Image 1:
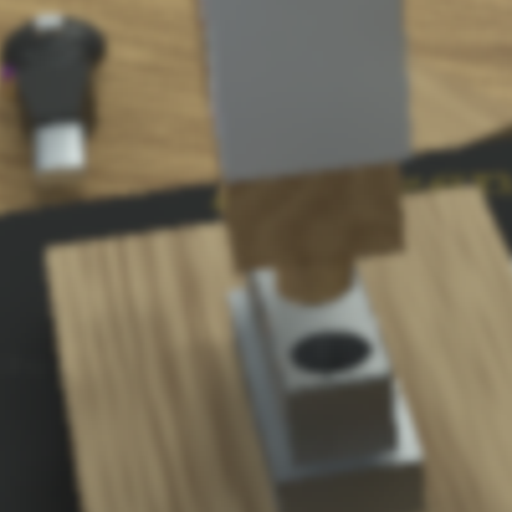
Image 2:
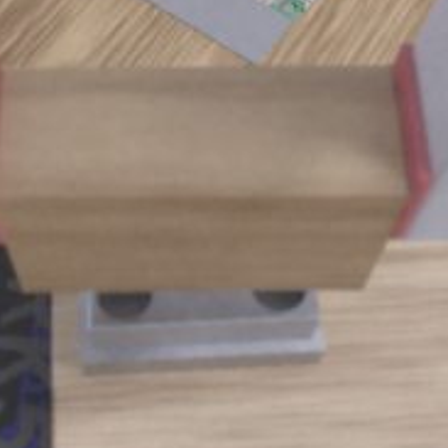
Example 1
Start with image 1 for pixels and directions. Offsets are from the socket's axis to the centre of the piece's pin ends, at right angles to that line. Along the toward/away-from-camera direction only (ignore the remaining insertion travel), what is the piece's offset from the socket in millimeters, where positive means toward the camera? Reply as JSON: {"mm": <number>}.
{"mm": 2.1}
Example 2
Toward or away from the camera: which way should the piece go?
Away from the camera
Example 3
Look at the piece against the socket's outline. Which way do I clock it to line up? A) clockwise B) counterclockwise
B
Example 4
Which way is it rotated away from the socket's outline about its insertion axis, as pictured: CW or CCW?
CW
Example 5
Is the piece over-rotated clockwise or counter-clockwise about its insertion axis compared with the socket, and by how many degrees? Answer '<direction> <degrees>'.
clockwise 3
